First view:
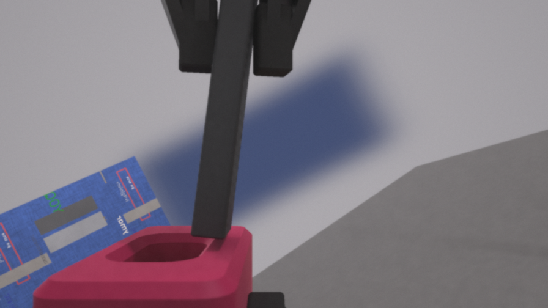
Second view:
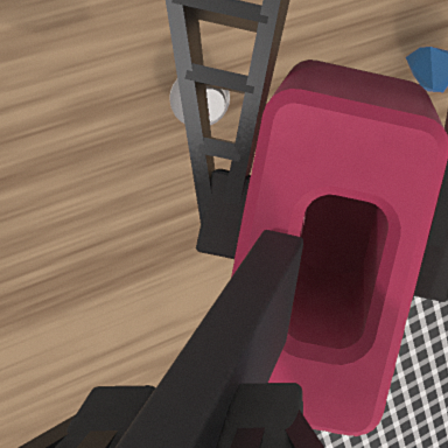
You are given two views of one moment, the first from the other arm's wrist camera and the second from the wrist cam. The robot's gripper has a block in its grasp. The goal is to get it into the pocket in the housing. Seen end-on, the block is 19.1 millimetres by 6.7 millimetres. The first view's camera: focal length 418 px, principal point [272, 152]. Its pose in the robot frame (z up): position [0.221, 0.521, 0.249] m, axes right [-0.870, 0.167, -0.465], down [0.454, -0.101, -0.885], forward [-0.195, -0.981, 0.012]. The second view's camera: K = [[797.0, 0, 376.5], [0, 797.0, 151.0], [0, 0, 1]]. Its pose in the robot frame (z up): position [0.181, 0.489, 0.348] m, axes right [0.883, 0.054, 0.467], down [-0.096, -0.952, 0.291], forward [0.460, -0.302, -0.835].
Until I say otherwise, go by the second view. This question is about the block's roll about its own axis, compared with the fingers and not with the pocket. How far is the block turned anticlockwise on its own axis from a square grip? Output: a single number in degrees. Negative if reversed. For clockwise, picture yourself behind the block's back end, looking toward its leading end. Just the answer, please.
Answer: -12

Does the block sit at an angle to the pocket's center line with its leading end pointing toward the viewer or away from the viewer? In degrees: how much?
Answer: toward, 3°

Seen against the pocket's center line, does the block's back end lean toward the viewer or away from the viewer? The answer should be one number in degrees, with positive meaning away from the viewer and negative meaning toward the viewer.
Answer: 3

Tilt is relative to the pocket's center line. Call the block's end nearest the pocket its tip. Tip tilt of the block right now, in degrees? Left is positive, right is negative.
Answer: -6°

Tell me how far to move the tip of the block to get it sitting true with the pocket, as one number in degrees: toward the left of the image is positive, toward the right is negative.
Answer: 6°

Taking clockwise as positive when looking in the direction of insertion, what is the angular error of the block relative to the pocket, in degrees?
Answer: -2°

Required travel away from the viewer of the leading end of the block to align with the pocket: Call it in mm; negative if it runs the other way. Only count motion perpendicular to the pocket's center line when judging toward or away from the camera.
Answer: -2.5

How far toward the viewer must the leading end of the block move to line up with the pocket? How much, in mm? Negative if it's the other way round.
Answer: 2.5

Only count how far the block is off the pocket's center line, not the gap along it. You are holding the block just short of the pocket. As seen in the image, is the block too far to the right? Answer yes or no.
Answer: No

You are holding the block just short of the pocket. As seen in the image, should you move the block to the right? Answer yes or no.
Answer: Yes
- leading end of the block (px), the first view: [212, 232]
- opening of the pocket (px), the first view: [167, 245]
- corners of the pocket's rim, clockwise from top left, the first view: [108, 259], [152, 234], [210, 234], [187, 259]
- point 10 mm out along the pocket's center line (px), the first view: [167, 196]
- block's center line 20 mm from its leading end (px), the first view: [223, 140]
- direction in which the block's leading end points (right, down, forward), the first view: [-0.11, 0.99, -0.09]
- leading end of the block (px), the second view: [274, 287]
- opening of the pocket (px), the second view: [334, 277]
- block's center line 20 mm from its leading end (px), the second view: [240, 350]
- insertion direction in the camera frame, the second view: [-0.01, -0.23, 0.97]
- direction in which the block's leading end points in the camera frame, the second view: [0.11, -0.26, 0.96]
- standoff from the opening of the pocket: 2.1 mm
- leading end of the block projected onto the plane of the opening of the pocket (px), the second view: [276, 282]
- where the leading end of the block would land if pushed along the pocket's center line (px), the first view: [212, 242]

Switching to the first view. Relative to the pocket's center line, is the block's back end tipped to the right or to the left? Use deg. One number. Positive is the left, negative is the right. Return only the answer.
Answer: -7

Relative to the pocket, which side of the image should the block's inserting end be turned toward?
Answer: Right
